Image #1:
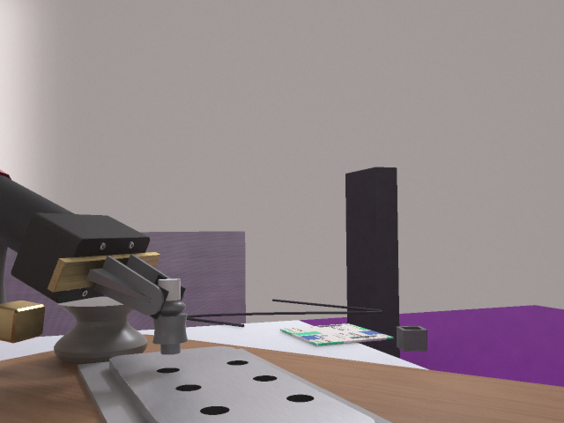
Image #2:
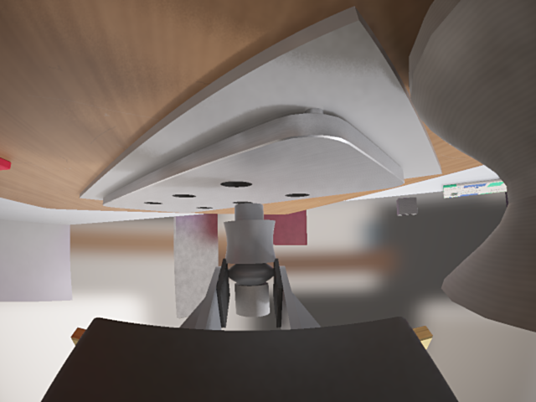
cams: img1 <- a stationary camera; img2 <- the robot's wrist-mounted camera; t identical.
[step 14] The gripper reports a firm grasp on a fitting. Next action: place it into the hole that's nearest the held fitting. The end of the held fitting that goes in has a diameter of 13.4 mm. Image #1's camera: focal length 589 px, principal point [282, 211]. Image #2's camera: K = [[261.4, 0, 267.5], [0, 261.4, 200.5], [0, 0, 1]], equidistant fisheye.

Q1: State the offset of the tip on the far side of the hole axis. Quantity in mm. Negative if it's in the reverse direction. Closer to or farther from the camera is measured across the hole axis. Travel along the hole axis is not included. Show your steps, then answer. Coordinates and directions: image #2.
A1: Image #2: tip at [248, 205], hole at [236, 184]
Image #1: tip at [170, 353], hole at [168, 370]
Let g be the gap along the axis, d the offset away from image #2's camera, and s the offset to the right in image #2
s ≈ 5.9 mm
In image #2 it looks 9.5 mm out along the axis: 0.98 g + 0.19 d = 9.5
In image #1 it looks 1.6 mm across the axis (right is positive): 0.83 d + 0.55 s = 1.6
Solving: g = 10.1 mm, d = -2.0 mm
So: -2.0

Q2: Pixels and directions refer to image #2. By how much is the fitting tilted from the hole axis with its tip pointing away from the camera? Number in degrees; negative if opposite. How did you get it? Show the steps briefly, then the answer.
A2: If it were straight, the fitting would be seen about 83° from end-on
It's seen about 82° from end-on
Its tail end leans 83 - 82 = 1° toward the camera, so its tip points away from the camera
So: 1

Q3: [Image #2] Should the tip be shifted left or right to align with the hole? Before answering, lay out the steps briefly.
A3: Tip at [248, 205], hole at [236, 184]
Gap along the axis ≈ 10.1 mm
Pushed straight in, it lands at [248, 183]
Its miss has a component of 12.5 px right
Scale that way ≈ 2.13 px/mm
Offset = 12.5 / 2.13 = 5.9 mm
So: Left

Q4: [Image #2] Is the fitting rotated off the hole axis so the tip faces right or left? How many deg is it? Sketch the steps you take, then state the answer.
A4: Tip at [248, 205]
30 mm back along its center line: [250, 270]
If it were straight, that would be at [249, 270]
The difference has a component of 1.3 px right
At about 2.2 px/mm, that's 1.3 / 2.2 = 0.6 mm
Its tail end leans asin(0.6 / 30) = 1° that way, so its tip points left
So: Left, 1°
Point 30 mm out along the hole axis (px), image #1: [168, 325]
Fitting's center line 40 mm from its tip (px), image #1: [169, 293]
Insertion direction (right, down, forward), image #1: [0.01, 1.00, -0.03]
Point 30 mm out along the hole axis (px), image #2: [236, 248]
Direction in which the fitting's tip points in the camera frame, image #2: [-0.04, -0.99, 0.16]
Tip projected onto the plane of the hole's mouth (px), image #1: [170, 368]
